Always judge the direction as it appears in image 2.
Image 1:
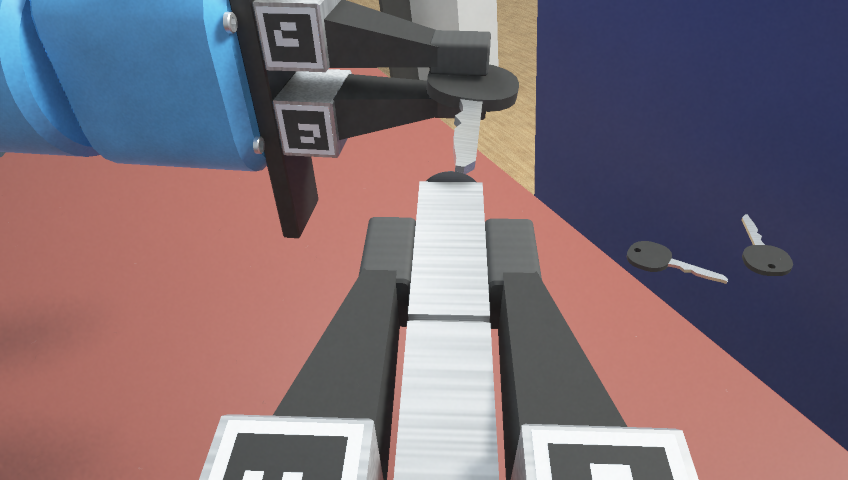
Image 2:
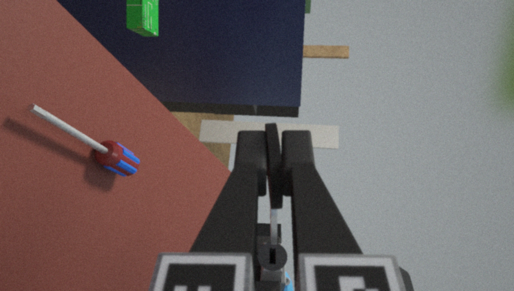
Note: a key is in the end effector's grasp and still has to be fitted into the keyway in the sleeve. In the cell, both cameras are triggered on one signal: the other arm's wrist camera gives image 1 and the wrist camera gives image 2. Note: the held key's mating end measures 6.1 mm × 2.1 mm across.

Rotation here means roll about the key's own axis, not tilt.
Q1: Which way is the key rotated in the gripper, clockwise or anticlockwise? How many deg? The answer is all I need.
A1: 5 degrees anticlockwise
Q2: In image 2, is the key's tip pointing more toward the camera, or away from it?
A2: away
